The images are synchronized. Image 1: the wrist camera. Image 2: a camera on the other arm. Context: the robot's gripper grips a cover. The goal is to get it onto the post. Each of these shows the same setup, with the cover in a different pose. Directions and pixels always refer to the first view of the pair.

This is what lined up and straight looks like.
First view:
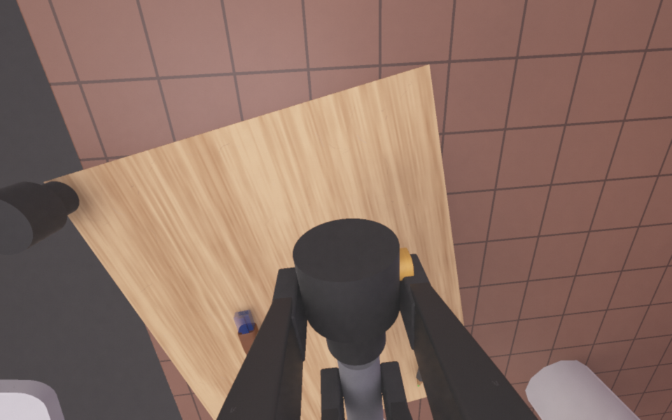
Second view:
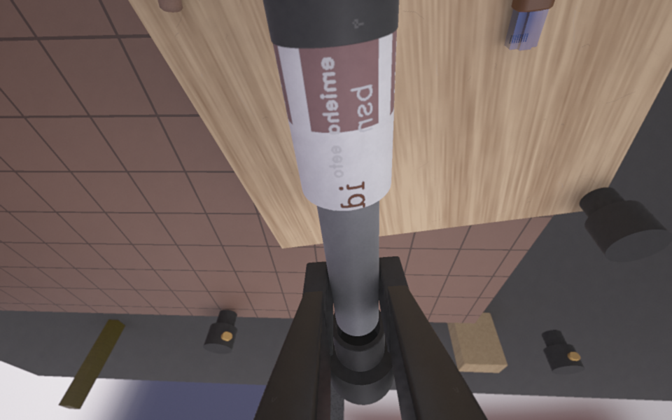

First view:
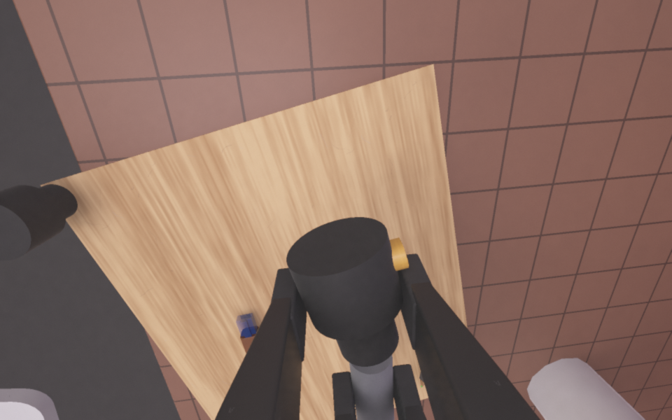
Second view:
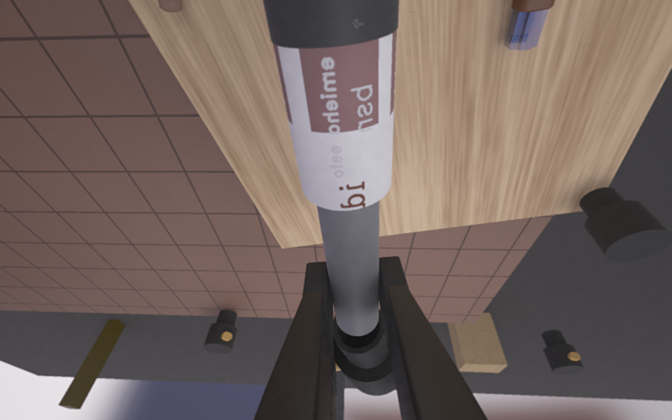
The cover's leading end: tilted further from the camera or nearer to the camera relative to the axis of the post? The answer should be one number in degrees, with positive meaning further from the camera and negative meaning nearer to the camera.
-5
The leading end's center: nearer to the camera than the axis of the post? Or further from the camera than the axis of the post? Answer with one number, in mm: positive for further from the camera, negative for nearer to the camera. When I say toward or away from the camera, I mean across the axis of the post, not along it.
0.0
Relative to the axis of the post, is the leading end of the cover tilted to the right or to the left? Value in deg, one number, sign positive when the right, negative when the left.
10
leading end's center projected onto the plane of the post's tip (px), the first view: (369, 353)

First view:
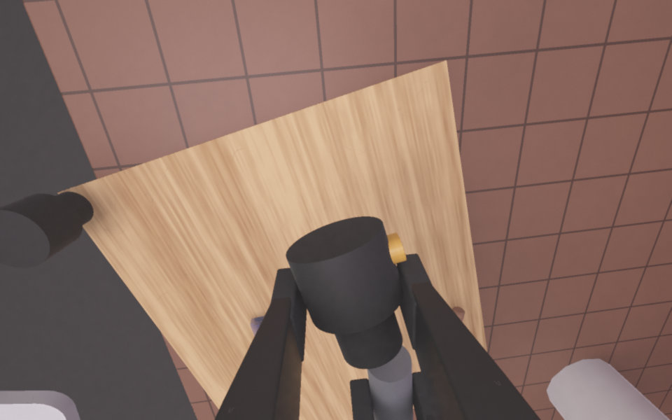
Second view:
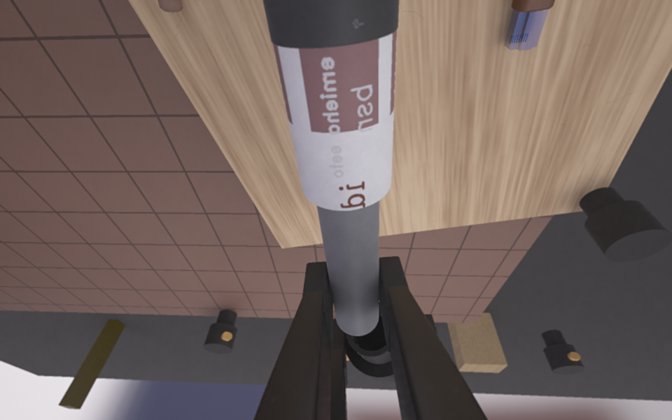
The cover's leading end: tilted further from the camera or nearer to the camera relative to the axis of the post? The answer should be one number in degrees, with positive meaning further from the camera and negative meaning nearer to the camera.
-13
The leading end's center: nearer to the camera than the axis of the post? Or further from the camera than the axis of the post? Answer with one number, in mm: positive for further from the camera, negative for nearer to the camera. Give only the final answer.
-0.4
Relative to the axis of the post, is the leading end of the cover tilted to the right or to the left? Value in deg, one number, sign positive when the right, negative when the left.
11
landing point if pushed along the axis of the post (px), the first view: (374, 361)

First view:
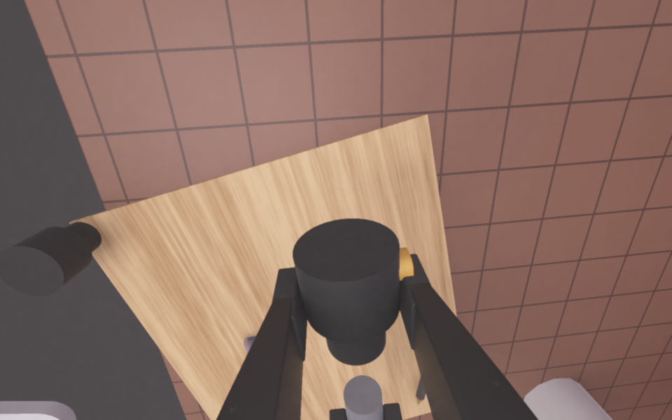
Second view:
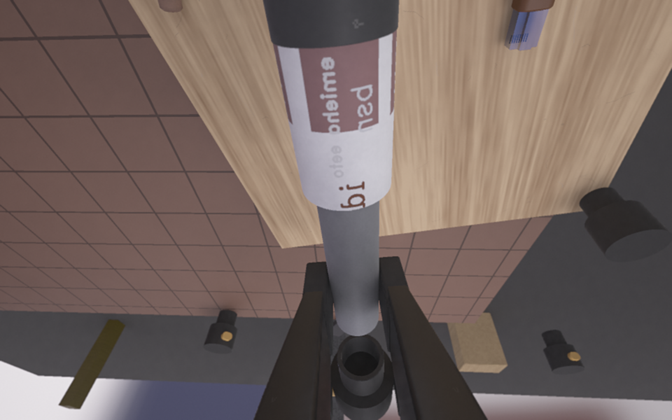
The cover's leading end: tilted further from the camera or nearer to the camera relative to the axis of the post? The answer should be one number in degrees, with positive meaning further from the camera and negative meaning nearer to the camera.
0
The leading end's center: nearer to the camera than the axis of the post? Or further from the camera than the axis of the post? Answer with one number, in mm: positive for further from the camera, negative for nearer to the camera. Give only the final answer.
0.1
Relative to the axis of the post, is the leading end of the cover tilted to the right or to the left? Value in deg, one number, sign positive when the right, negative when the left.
0
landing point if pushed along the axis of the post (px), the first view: (362, 393)
